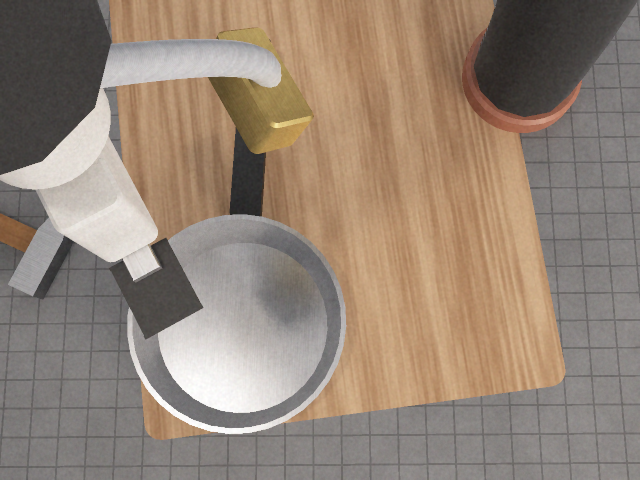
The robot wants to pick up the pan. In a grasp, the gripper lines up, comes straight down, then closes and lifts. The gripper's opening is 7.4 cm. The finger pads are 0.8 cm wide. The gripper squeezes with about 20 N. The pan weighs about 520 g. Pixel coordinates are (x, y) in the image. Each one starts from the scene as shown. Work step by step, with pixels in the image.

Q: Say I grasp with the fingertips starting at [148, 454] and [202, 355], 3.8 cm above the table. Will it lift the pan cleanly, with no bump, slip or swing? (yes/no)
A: Way in: clear.
The fingers overlap it by 0.6 cm from their tips.
Width at the pads: 0.5 cm
Once gripped, the pads press on it about 10° from head-on.
Weight: about 520 g
Center of mass: [242, 309], 8.2 cm horizontally from the middle of where it's gripped
That's more twist than the pads can resist.
Answer: no

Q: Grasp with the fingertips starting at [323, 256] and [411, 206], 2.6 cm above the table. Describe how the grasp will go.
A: Way in: a finger hits the pan at [323, 257].
Answer: A finger hits the pan on the way in.
